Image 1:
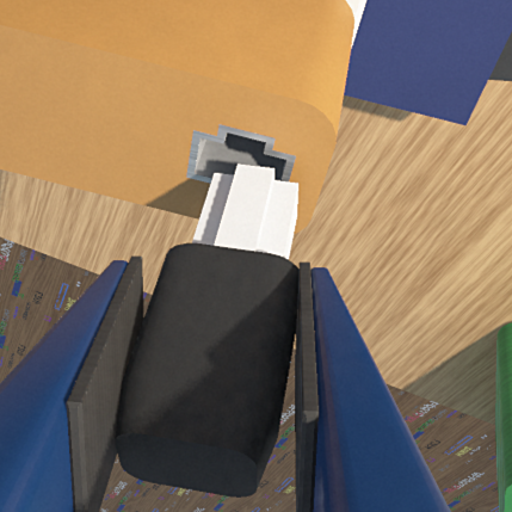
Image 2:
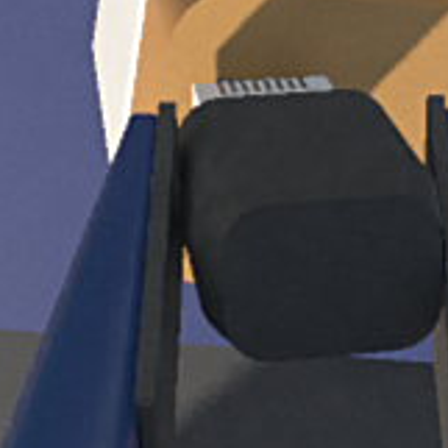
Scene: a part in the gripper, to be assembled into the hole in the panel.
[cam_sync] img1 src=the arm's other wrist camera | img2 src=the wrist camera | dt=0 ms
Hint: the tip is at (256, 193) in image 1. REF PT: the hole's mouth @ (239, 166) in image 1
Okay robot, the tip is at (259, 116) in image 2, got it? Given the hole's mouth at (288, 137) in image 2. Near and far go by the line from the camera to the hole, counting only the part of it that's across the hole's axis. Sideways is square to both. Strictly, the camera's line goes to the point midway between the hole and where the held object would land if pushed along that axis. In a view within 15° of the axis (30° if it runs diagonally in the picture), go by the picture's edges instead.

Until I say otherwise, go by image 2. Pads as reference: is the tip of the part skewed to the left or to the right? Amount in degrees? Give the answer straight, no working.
left, 8°
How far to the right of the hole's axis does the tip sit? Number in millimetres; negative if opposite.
-1.5
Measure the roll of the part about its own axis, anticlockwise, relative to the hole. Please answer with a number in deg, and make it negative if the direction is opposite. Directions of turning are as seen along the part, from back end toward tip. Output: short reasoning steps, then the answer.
Across its tip, its midline runs from (193, 121) to (325, 112)
Matched to the hole, that would run from (194, 109) to (324, 123)
So it's rolled about 10° anticlockwise
Answer: 10
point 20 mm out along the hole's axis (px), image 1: (206, 279)
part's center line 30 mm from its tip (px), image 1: (207, 384)
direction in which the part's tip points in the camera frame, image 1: [0.17, -0.66, 0.73]
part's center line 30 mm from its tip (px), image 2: (312, 231)
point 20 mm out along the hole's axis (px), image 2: (324, 209)
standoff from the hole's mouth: 2.2 mm
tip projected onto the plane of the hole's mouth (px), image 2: (256, 109)
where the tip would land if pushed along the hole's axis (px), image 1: (259, 182)
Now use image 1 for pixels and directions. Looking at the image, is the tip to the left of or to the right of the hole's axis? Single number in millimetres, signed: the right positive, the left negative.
3.3
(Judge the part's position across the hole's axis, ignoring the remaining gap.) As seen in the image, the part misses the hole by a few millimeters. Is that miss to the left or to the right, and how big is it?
To the right, 3.3 mm
